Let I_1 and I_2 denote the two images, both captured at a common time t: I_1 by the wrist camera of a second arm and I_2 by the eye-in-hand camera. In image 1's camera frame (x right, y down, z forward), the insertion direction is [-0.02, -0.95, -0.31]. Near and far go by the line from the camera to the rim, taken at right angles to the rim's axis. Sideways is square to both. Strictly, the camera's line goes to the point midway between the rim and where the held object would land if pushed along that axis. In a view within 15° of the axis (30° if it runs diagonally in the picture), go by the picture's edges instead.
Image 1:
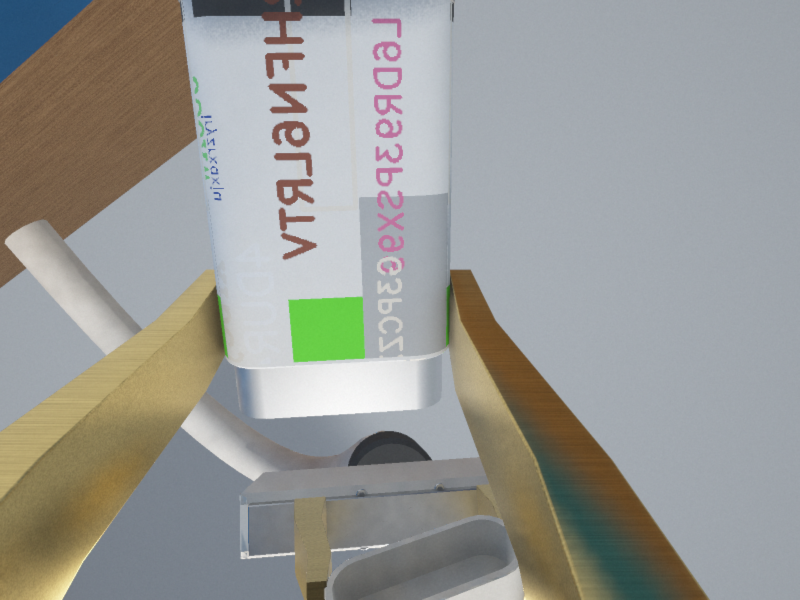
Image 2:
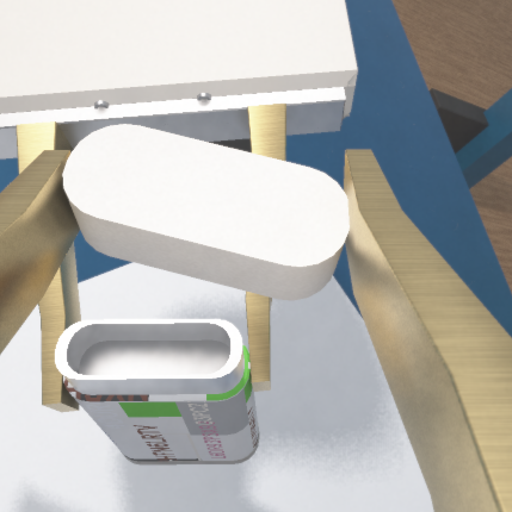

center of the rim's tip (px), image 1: [342, 397]
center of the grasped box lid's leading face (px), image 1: [426, 565]
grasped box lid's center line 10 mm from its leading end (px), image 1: [429, 593]
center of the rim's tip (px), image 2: [149, 348]
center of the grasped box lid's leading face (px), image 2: [209, 231]
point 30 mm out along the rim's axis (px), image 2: [125, 297]
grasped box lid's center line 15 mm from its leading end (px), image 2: [208, 193]
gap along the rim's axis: 46.6 mm
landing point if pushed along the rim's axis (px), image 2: [226, 323]
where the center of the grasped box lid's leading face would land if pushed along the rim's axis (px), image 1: [426, 406]
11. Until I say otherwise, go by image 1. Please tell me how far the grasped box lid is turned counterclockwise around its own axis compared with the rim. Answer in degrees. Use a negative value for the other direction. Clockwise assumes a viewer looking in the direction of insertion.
-13.6
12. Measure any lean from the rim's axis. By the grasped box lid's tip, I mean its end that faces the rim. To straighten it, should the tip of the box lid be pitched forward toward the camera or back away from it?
The tip should be pitched back away from the camera.
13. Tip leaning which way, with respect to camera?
Toward the camera.
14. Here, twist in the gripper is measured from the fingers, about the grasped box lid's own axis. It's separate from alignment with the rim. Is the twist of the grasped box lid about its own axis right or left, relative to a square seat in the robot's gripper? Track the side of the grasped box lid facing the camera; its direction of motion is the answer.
right
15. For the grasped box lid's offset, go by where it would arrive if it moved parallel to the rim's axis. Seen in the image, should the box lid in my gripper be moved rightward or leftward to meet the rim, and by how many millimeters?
Leftward, 19.9 mm
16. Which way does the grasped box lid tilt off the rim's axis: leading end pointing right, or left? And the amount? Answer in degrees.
left, 4.5 degrees
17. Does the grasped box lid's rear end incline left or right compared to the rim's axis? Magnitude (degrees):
right, 4.5 degrees
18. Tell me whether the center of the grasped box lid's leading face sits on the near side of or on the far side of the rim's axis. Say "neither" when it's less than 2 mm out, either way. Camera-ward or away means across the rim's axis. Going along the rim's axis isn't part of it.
near side
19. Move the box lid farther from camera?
Yes
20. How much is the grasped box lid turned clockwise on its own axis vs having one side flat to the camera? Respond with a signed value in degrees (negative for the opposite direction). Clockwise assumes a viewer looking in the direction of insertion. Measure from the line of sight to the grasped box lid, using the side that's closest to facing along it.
17.2
